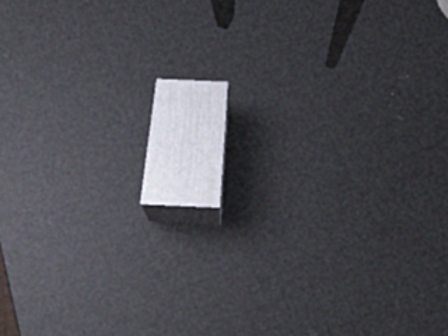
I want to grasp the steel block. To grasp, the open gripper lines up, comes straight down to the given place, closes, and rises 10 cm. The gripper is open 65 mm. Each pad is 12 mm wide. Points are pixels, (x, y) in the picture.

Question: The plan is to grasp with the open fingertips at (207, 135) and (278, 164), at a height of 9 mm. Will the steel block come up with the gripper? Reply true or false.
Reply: false
